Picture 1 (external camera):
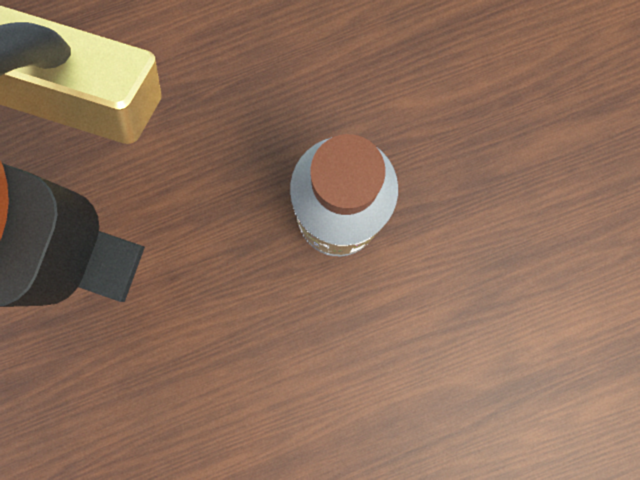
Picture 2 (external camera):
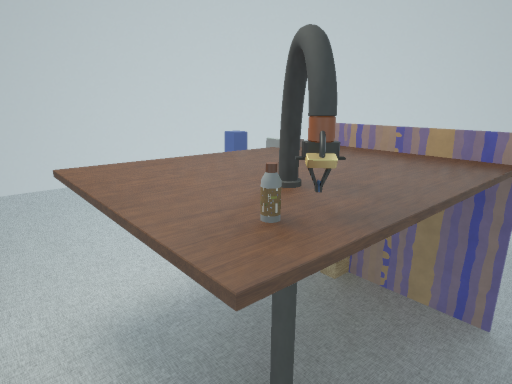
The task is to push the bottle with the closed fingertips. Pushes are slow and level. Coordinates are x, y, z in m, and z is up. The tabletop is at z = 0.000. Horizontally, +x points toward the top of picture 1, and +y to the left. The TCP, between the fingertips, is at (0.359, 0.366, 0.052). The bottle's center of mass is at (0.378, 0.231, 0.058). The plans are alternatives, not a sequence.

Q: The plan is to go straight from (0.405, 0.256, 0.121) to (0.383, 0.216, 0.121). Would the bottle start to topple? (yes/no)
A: yes

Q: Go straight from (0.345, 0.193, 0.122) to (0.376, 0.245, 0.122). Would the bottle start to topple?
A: Yes

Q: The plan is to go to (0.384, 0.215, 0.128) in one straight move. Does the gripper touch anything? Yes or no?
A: Yes
